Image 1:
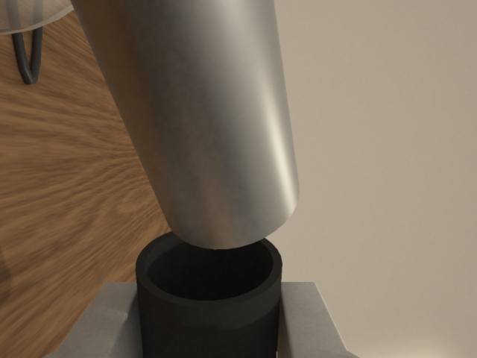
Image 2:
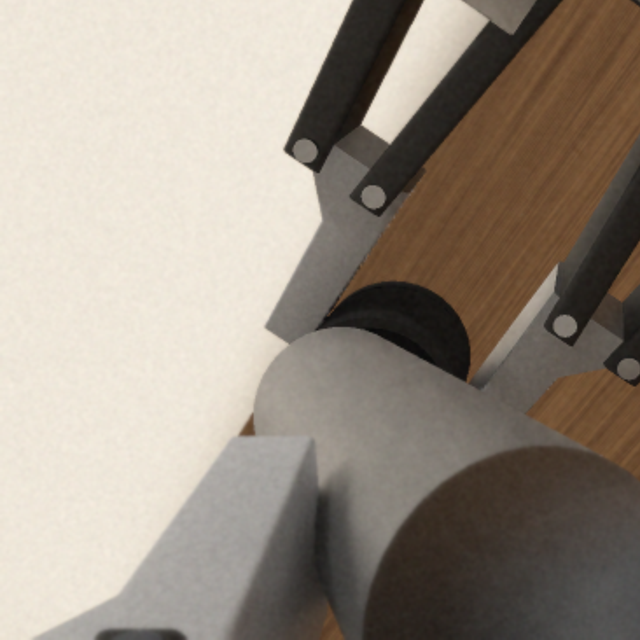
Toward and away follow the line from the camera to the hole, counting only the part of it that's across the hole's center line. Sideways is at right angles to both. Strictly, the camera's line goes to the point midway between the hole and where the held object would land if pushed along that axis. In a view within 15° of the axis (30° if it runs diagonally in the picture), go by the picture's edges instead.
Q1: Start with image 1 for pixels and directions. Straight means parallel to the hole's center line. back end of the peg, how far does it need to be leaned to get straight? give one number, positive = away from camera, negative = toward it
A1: +18°
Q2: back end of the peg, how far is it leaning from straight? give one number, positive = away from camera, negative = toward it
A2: -18°
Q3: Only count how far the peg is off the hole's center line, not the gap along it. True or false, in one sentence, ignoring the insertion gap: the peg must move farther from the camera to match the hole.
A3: True, it must move farther from the camera.
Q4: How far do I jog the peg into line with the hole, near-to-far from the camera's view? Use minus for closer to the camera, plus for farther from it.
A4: +2.6 mm
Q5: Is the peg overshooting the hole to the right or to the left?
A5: right
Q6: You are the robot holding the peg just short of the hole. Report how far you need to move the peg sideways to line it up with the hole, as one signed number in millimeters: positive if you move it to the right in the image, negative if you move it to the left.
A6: -4.8 mm
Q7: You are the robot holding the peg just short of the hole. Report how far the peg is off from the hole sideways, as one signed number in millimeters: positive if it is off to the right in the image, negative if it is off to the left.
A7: +4.8 mm
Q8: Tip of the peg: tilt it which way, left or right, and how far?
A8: 12° to the left
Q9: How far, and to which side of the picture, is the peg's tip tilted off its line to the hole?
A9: 12° to the right
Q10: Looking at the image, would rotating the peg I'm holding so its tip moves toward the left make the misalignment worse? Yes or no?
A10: No
